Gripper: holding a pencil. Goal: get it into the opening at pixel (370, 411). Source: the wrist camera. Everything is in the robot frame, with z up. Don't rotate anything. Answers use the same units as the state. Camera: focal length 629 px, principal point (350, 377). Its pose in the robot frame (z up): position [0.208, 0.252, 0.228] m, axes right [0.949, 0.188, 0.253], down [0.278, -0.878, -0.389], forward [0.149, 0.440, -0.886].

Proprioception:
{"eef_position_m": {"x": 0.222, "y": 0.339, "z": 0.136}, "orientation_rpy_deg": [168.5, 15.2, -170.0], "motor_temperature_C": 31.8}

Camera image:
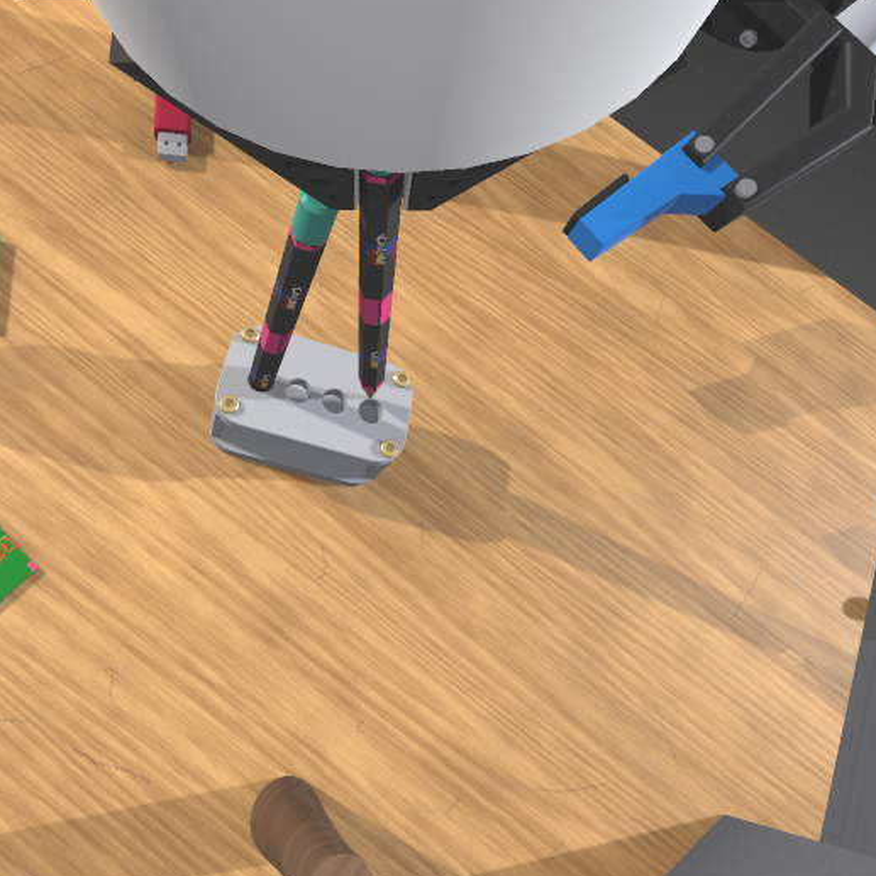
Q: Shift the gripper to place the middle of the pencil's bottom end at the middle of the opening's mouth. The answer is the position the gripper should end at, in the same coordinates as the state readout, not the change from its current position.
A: {"x": 0.223, "y": 0.334, "z": 0.136}
